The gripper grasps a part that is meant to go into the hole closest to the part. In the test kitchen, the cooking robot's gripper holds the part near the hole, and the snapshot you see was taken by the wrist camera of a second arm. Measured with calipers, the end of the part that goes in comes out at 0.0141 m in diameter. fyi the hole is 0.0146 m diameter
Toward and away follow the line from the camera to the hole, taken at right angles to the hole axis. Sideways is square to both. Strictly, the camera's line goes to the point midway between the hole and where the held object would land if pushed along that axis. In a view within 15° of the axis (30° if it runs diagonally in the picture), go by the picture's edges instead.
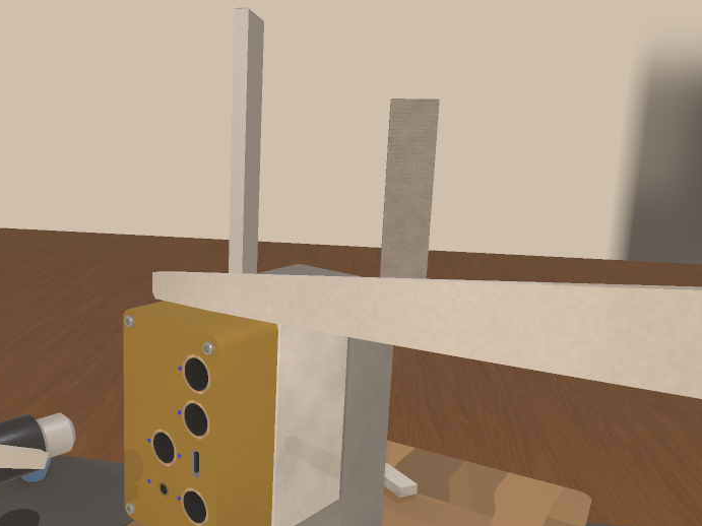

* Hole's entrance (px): (196, 374)
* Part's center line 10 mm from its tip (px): (43, 438)
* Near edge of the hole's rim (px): (207, 370)
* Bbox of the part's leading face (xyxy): [62, 417, 75, 444]
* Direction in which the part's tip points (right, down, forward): [0.80, -0.13, 0.59]
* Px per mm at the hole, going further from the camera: 1.5
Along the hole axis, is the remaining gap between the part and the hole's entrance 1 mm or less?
No
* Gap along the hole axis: 70 mm
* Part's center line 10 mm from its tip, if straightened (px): (45, 439)
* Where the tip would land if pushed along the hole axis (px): (207, 381)
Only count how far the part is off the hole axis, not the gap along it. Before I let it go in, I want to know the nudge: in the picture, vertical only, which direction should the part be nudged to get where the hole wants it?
Up
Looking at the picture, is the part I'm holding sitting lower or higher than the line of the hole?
lower
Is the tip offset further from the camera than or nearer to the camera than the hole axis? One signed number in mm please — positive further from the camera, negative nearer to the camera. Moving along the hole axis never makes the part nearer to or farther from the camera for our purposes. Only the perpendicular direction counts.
-5
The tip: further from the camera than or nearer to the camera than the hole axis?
Nearer
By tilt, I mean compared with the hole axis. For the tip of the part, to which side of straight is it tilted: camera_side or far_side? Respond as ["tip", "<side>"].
["tip", "camera_side"]
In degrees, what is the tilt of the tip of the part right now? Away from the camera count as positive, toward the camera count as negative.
-6°
